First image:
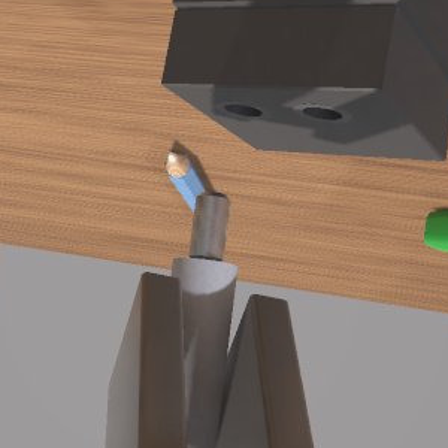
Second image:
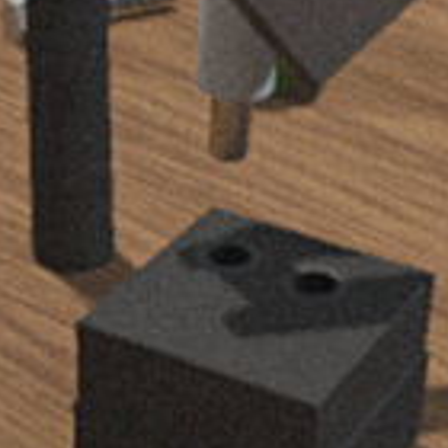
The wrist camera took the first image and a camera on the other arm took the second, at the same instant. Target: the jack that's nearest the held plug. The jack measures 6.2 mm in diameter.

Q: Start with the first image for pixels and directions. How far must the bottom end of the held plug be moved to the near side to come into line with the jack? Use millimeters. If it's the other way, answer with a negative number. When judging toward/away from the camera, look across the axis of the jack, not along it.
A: -0.7
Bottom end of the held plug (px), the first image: (214, 194)
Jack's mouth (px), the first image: (243, 110)
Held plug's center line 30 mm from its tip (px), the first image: (190, 385)
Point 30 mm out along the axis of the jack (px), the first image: (209, 296)
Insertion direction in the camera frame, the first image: [0.18, -0.98, 0.08]
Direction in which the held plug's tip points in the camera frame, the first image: [0.13, -0.99, 0.09]
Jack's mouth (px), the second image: (228, 255)
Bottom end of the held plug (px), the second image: (228, 156)
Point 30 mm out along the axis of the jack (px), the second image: (236, 52)
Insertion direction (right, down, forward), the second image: [-0.02, 0.80, 0.60]
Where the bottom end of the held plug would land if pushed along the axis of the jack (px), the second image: (224, 247)
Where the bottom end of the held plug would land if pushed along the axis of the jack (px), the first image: (230, 106)
